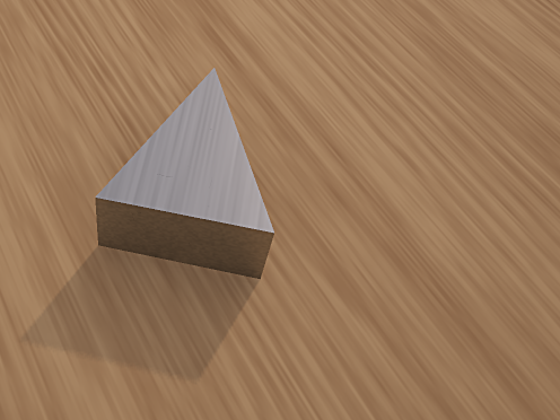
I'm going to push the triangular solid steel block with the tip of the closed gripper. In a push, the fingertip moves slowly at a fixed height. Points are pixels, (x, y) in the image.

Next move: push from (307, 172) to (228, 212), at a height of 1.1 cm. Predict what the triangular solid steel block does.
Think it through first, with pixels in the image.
In the image, it goes mostly left.
The center of mass is at (191, 185).
The push's line passes below the center of mass.
Pushing left, below the center of mass, turns it clockwise.
Answer: It slides, and turns clockwise by about 20° (seen from above).
